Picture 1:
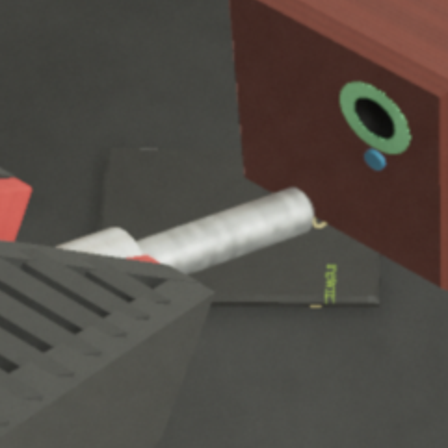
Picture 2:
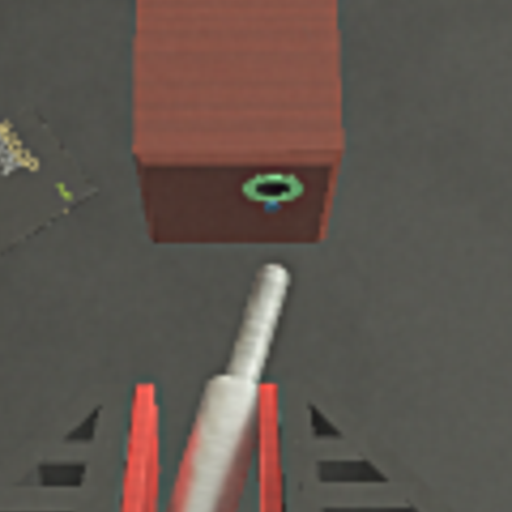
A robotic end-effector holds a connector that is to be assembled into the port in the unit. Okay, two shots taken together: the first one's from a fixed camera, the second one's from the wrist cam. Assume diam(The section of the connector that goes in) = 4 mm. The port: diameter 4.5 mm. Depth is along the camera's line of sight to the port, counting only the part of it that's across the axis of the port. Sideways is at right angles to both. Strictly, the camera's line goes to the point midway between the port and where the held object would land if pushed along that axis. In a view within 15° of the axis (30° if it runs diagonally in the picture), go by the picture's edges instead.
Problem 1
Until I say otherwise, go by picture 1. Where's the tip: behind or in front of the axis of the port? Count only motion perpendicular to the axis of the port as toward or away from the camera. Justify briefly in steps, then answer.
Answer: Picture 1: tip at [303, 208], port at [374, 118]
Picture 2: tip at [274, 271], port at [272, 188]
Let g be the gap along the axis, d the offset away from picture 1's camera, and s the offset downward in picture 1
s ≈ 1.3 mm
In picture 1 it looks 9.6 mm out along the axis: 0.84 g + 0.54 d = 9.6
In picture 2 it looks 0.0 mm across the axis (right is positive): -0.55 d + 0.83 s = 0.0
Solving: g = 10.2 mm, d = 2.0 mm
Answer: Behind

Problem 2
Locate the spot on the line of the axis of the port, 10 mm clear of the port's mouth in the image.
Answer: [302, 187]

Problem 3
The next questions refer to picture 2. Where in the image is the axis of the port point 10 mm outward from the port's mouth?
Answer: [274, 263]

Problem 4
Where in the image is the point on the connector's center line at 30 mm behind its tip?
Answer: [209, 484]

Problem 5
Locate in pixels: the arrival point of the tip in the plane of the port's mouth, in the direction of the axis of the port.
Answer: [272, 197]

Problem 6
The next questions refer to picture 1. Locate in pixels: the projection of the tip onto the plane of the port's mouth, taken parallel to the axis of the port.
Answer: [376, 138]
